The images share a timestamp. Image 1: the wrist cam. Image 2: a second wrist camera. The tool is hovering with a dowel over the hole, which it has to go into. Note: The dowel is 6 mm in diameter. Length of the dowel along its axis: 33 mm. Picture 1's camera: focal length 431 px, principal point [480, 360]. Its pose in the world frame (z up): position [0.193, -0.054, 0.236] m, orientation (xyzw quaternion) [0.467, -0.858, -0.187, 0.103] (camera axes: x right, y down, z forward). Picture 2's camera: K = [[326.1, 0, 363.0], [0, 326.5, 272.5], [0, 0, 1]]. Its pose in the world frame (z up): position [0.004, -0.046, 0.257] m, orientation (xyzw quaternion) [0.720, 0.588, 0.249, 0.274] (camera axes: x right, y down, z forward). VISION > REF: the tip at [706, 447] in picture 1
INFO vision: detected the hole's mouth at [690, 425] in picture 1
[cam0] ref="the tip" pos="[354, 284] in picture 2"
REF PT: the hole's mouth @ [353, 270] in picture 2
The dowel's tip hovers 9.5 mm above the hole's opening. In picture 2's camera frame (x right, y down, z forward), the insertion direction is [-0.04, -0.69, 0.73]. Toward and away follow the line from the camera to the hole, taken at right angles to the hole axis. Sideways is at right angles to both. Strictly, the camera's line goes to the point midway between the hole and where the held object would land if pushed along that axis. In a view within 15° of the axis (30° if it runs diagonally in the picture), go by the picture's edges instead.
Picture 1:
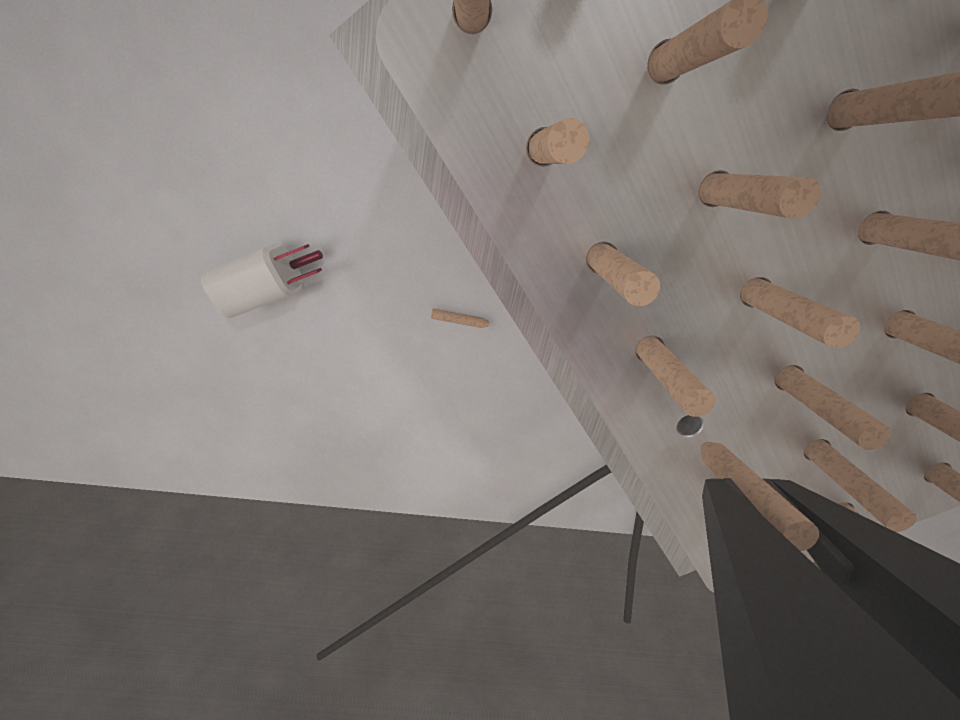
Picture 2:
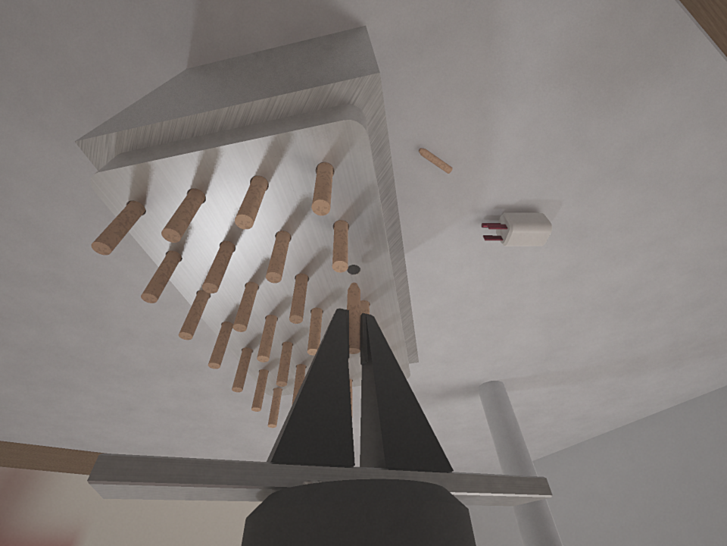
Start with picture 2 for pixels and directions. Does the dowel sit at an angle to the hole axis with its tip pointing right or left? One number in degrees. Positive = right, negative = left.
2
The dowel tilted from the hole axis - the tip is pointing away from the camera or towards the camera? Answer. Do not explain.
towards
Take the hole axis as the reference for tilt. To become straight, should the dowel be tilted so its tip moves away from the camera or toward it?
It should be tilted so its tip moves away from the camera.
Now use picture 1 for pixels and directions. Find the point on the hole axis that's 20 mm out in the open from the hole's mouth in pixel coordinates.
[730, 476]
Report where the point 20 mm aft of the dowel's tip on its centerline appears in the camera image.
[755, 493]
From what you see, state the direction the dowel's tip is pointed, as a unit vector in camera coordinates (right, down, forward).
[0.03, -0.26, 0.96]
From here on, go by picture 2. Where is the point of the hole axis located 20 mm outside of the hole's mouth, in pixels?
[354, 301]
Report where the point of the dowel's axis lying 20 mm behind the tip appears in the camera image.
[353, 322]
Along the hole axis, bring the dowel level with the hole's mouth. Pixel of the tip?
[353, 270]
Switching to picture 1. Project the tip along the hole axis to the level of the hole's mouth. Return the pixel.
[689, 425]
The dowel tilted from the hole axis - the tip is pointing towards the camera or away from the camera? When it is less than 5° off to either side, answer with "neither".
away
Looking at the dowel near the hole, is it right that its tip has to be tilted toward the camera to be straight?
Yes
